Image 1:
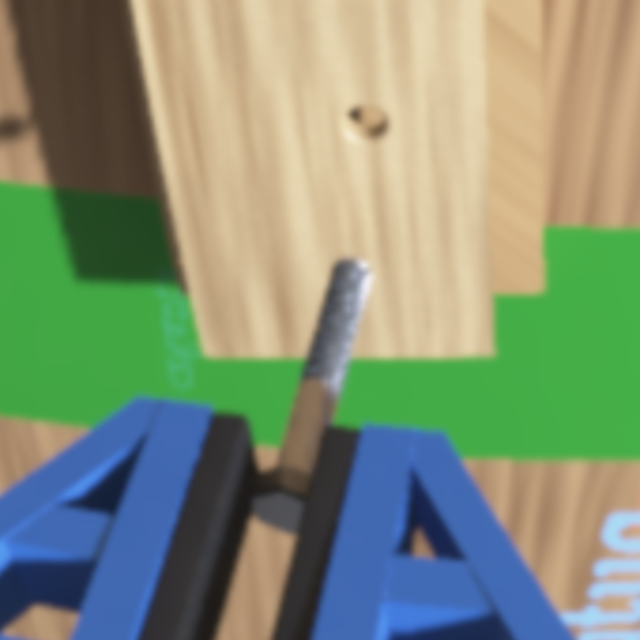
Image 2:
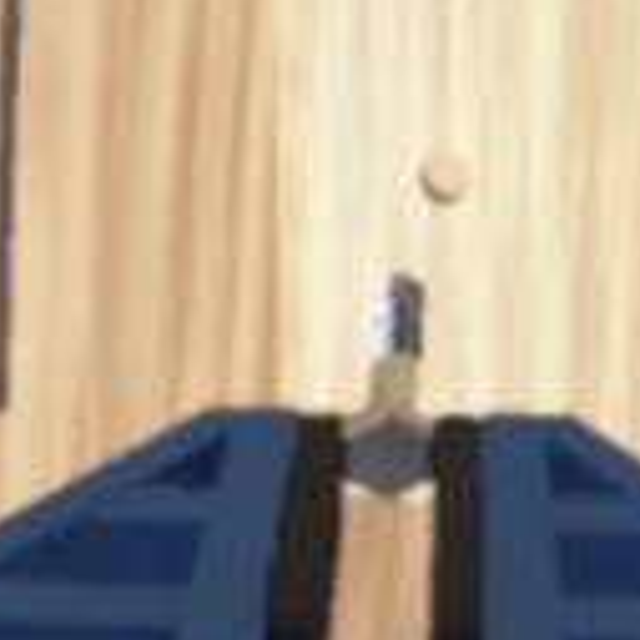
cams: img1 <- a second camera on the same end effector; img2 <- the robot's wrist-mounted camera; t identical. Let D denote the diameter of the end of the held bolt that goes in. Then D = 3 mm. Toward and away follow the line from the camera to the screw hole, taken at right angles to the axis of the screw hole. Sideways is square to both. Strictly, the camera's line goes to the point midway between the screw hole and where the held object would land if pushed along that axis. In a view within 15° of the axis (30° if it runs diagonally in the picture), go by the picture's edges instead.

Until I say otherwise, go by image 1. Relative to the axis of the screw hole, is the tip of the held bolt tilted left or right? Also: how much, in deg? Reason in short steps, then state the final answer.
Tip at [351, 270]
20 mm back along its center line: [294, 481]
If it were straight, that would be at [336, 484]
The difference has a component of 41.6 px left
At about 15.87 px/mm, that's 41.6 / 15.87 = 2.6 mm
Its back end leans asin(2.6 / 20) = 7° that way, so its tip points right
So: Right, 7 deg
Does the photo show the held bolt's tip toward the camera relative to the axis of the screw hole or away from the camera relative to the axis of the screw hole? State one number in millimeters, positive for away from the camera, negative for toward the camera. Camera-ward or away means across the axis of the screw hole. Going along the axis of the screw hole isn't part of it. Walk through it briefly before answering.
Image 1: tip at [351, 270], screw hole at [365, 124]
Image 2: tip at [401, 293], screw hole at [447, 179]
Let g be the gap along the axis, d the offset away from image 1's camera, and s the offset to the right in image 1
s ≈ -0.1 mm
In image 1 it looks 11.0 mm out along the axis: 0.61 g + 0.79 d = 11.0
In image 2 it looks 7.7 mm out along the axis: 0.34 g - 0.91 d + 0.23 s = 7.7
Solving: g = 19.6 mm, d = -1.2 mm
So: -1.2
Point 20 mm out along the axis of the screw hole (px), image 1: [351, 287]
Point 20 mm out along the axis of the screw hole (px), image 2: [401, 280]
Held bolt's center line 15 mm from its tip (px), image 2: [393, 395]
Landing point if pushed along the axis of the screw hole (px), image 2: [446, 194]
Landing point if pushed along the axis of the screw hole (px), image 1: [364, 114]
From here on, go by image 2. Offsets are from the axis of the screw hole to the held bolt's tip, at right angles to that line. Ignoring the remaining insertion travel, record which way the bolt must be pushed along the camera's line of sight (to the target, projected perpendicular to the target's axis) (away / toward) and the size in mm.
Toward, 1.1 mm
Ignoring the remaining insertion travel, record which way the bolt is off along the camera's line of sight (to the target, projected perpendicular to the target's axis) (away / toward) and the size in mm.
Away, 1.1 mm
